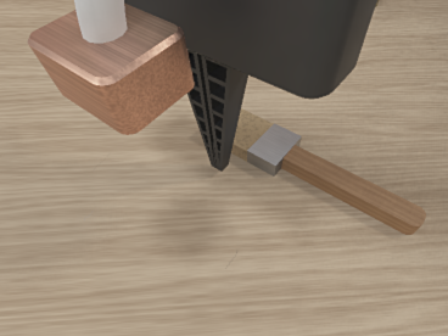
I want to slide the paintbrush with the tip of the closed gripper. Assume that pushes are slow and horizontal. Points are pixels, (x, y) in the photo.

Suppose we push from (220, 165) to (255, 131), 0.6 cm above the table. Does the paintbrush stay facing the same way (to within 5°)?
No.
